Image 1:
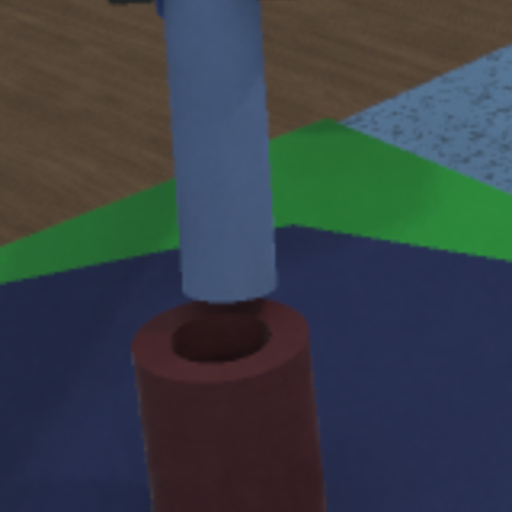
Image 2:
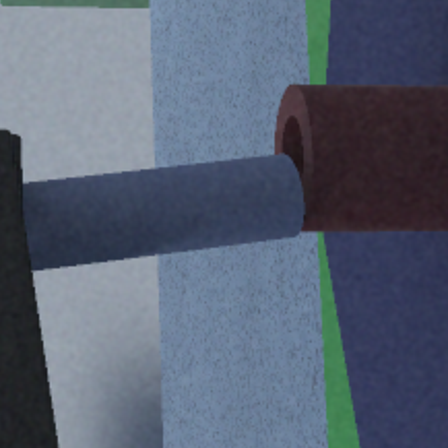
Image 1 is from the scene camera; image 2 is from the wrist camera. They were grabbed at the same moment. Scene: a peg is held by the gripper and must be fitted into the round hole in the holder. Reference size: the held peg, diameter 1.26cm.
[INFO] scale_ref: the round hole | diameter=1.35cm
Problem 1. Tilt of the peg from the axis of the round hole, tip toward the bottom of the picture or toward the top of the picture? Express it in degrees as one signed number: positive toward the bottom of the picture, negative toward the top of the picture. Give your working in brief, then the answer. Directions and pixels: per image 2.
Tip at [287, 195]
30 mm back along its center line: [93, 218]
If it were straight, that would be at [89, 195]
The difference has a component of 22.5 px toward the bottom of the picture
At about 6.9 px/mm, that's 22.5 / 6.9 = 3.3 mm
Its rear end leans asin(3.3 / 30) = 6° that way, so its tip points toward the top of the picture
Answer: -6
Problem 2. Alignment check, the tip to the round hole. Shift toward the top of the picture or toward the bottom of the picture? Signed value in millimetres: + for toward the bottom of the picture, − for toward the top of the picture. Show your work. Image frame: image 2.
Tip at [287, 195], round hole at [292, 157]
Gap along the axis ≈ 2.7 mm
Pushed straight in, it lands at [304, 195]
Its miss has a component of 37.7 px toward the bottom of the picture
Scale that way ≈ 6.51 px/mm
Offset = 37.7 / 6.51 = 5.8 mm
Answer: -5.8
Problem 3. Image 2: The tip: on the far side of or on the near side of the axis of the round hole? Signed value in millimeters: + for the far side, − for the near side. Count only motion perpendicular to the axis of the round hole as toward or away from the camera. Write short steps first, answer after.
Image 2: tip at [287, 195], round hole at [292, 157]
Image 1: tip at [229, 286], round hole at [220, 337]
Let g be the gap along the axis, d the offset away from image 2's camera, and s the offset downward in image 2
s ≈ 5.8 mm
In image 2 it looks 0.7 mm out along the axis: 0.97 g + 0.26 d = 0.7
In image 1 it looks 6.6 mm out along the axis: 0.88 g - 0.42 d + 0.21 s = 6.6
Solving: g = 2.7 mm, d = -7.2 mm
Answer: -7.2
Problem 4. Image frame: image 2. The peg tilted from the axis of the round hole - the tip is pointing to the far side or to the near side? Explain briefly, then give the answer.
If it were straight, the peg would be seen about 75° from end-on
It's seen about 69° from end-on
Its rear end leans 75 - 69 = 6° to the near side, so its tip points to the far side
Answer: far side
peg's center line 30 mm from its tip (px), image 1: [215, 68]
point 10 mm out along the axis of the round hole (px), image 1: [212, 269]
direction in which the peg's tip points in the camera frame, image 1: [0.06, 0.98, 0.21]
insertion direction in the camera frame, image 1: [0.11, 0.93, 0.36]
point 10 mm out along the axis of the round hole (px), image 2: [229, 157]
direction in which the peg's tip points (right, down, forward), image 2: [0.97, -0.08, 0.24]
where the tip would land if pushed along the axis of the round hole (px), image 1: [231, 304]
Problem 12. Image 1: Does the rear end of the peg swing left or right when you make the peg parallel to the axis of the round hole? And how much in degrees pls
left, 3°
